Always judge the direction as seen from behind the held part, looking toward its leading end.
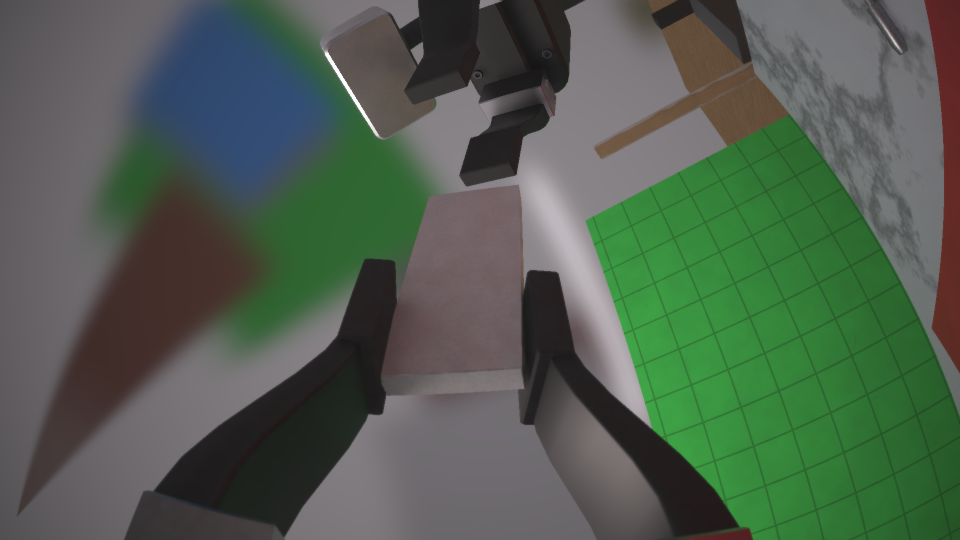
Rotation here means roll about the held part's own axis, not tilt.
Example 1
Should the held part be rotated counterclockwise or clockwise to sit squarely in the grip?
clockwise
